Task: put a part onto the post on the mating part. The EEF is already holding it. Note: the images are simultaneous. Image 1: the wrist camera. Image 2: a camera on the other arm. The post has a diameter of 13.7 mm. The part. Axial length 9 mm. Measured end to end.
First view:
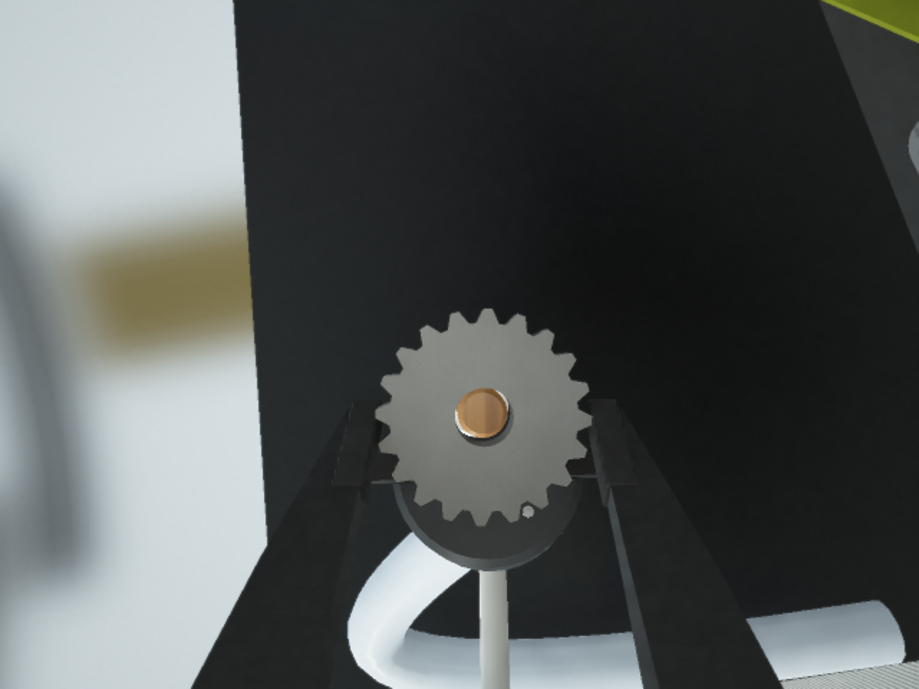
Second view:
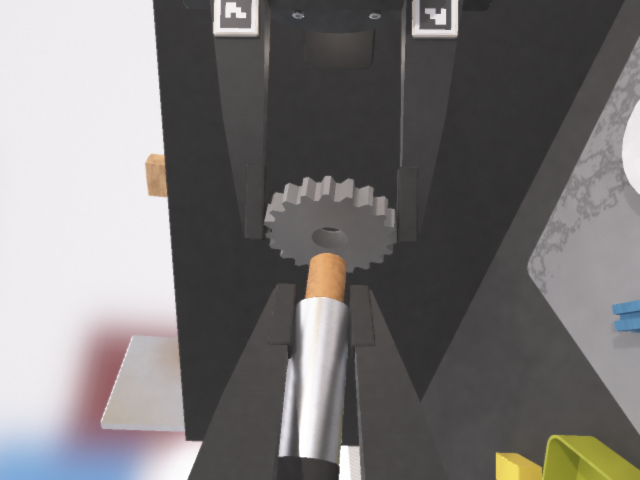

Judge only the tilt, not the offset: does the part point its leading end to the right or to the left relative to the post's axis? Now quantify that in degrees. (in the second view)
0°
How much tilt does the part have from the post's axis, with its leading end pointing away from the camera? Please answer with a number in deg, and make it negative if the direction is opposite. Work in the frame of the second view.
0
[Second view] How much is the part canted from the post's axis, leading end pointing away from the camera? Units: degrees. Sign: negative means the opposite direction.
0
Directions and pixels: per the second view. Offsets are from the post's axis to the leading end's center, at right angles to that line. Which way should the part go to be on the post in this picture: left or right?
right
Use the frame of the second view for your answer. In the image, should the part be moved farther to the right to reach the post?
Yes
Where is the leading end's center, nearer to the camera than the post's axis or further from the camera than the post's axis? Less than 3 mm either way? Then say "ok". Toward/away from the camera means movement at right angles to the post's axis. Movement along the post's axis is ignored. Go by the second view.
ok
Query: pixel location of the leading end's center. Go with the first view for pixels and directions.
(482, 413)
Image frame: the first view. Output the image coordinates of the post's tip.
(482, 413)
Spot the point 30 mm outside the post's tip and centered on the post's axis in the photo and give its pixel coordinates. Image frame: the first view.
(490, 427)
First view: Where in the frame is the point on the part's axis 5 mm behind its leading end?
(483, 415)
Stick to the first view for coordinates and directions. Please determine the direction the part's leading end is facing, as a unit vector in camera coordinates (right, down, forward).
[-0.04, 0.00, 1.00]
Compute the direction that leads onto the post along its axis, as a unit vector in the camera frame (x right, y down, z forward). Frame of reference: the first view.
[-0.04, 0.00, 1.00]
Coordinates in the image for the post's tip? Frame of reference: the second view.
(328, 261)
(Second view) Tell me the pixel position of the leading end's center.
(329, 238)
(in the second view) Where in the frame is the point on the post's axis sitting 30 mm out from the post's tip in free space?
(335, 200)
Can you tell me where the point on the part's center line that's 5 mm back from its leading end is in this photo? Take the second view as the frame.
(330, 228)
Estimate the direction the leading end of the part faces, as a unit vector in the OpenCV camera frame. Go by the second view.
[-0.09, 0.81, -0.57]
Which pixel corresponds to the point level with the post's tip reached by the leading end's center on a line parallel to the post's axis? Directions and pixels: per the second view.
(326, 262)
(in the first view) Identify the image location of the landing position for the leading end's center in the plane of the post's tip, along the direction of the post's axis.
(480, 408)
